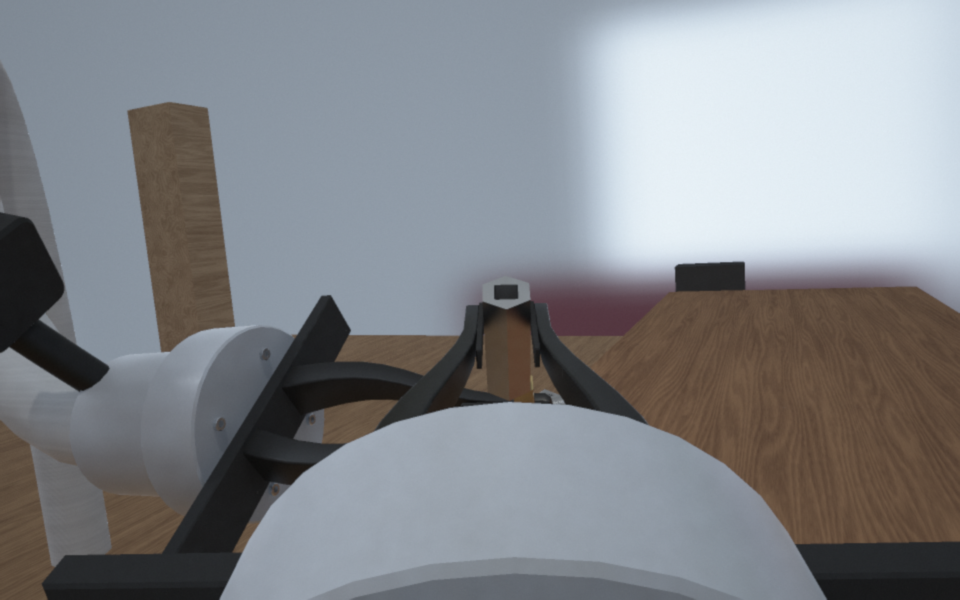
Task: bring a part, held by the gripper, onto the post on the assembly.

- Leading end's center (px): (508, 383)
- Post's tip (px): (522, 383)
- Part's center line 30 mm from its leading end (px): (506, 308)
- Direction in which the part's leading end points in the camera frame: [0.05, 0.78, 0.62]
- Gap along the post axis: 1 mm
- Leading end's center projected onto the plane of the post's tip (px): (509, 384)
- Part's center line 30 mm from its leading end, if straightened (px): (500, 309)
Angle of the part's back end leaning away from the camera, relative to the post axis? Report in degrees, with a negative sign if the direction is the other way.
0
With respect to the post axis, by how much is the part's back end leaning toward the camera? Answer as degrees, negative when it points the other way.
0
